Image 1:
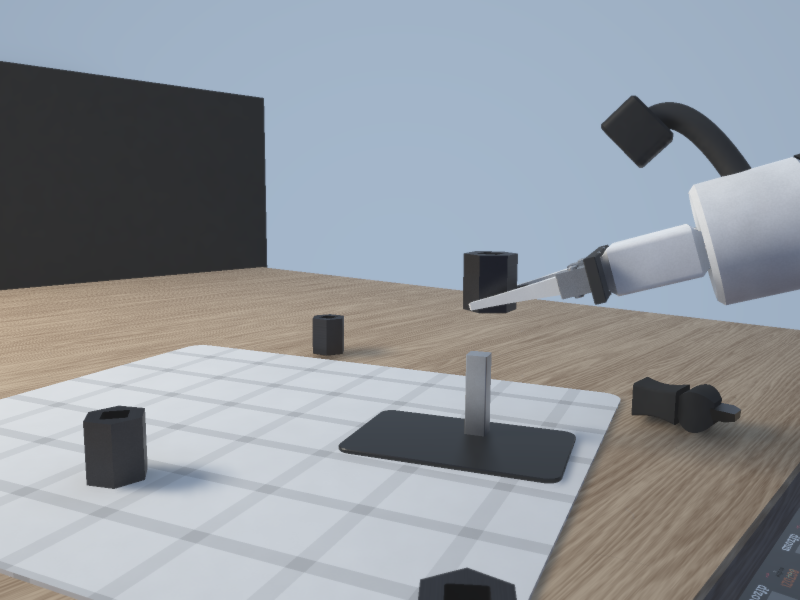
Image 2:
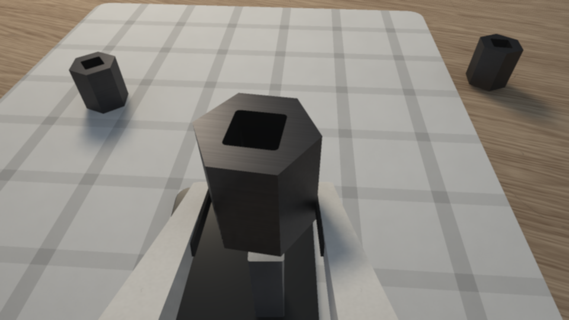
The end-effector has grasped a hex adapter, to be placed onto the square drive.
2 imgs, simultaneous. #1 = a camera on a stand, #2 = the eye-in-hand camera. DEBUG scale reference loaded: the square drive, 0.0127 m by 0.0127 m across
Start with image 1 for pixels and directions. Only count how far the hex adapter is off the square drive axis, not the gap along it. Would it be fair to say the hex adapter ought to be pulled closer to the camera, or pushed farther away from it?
pushed
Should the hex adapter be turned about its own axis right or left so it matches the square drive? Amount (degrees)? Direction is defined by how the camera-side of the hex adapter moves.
10° right
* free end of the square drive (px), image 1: (478, 353)
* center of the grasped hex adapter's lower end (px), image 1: (489, 309)
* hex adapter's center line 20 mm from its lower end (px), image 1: (490, 275)
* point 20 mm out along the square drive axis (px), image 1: (479, 320)
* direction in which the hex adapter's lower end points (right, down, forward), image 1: [0.00, 0.99, 0.15]
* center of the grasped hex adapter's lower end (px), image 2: (263, 212)
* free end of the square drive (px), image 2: (266, 245)
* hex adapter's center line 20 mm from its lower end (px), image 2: (259, 166)
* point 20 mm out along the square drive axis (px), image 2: (264, 211)
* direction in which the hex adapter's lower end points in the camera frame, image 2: [0.01, 0.71, 0.70]
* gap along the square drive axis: 0.027 m
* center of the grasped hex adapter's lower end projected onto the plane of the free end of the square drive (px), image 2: (266, 259)
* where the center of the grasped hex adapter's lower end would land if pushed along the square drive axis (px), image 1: (488, 354)
